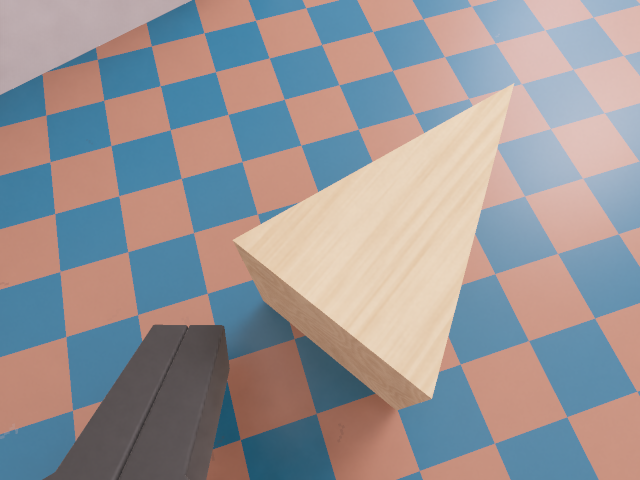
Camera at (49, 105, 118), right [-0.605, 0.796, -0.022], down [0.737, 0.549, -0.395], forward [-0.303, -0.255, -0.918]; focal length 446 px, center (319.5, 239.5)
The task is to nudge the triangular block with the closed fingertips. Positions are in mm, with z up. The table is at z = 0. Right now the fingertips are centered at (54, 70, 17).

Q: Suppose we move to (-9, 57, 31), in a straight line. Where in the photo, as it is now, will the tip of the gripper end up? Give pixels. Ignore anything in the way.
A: (315, 100)

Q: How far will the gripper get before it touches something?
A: About 13 mm
